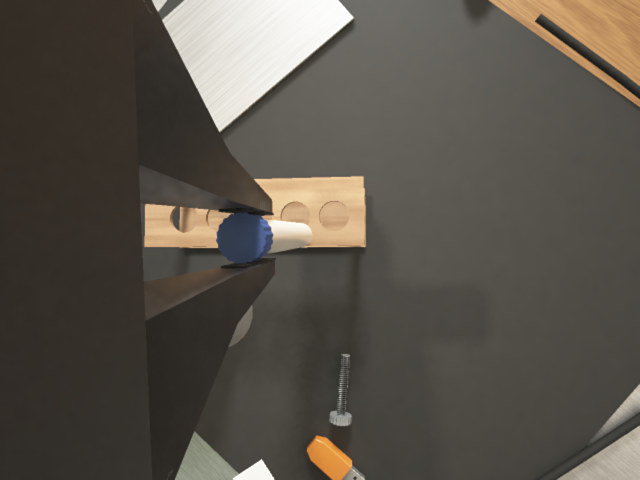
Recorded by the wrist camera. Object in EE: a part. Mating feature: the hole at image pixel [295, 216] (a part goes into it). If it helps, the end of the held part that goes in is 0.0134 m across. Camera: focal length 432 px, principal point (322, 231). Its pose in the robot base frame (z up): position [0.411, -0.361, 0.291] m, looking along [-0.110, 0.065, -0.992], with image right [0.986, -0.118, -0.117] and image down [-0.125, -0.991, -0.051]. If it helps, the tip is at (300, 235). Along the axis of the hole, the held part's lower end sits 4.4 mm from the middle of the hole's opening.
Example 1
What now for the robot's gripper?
Tilt the part's back end 3° up in the image, pivoting on its tip. Shift the part 4.0 mm left and 11.0 mm up in the image. Then guide it straight in.
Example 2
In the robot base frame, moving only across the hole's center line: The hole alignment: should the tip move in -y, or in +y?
+y
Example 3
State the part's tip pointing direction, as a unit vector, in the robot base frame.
[0.02, 0.05, -1.00]
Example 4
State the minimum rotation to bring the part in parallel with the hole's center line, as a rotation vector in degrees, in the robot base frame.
[-3, 1, 0]
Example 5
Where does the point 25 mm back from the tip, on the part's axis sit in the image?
(291, 235)
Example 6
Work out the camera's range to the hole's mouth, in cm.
24.9 cm
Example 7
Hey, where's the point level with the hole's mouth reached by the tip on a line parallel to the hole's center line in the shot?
(302, 235)
